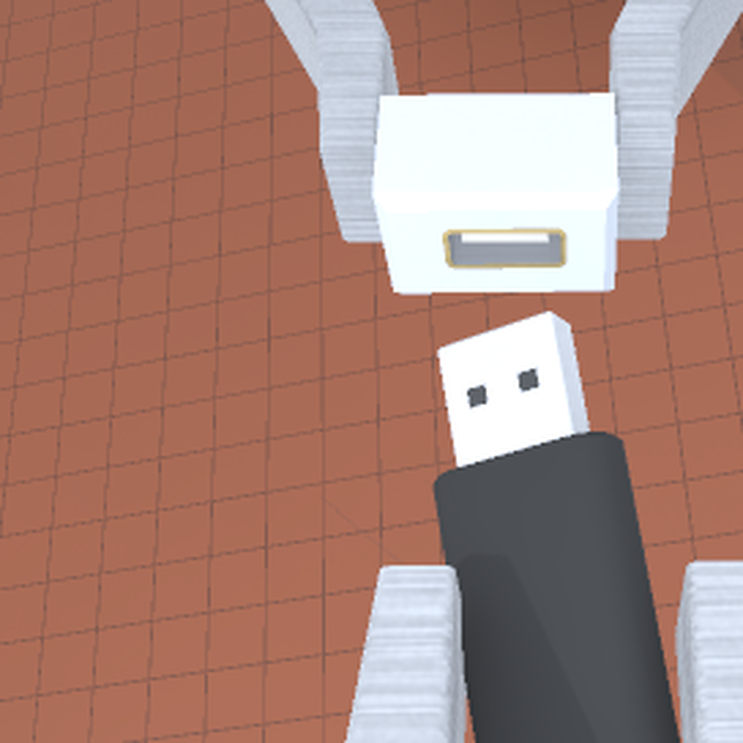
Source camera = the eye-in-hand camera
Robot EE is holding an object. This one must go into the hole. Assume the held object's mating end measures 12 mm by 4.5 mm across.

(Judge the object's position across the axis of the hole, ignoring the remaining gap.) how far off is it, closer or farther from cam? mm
closer, 12.0 mm

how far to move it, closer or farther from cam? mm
farther, 12.0 mm

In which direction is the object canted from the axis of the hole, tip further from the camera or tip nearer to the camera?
Nearer

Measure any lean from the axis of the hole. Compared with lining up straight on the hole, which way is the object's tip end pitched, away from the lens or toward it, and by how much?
Toward the lens, 18°

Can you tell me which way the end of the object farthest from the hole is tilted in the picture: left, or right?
Right

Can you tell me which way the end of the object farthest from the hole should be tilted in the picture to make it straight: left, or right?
Left

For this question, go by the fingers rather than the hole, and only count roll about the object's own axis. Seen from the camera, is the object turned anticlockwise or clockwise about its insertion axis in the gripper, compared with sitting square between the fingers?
Anticlockwise

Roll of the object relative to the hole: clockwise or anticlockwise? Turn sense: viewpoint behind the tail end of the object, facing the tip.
Anticlockwise

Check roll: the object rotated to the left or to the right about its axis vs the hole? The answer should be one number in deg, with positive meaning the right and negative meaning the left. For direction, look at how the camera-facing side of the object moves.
-25
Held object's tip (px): (503, 335)
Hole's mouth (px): (505, 248)
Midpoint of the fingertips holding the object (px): (571, 604)
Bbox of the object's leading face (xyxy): [436, 309, 570, 359]
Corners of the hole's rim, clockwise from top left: (447, 233), (560, 232), (561, 263), (452, 264)
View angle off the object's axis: 70°
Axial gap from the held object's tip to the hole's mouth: 21.7 mm
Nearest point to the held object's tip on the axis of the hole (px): (502, 409)
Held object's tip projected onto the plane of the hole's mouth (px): (506, 165)
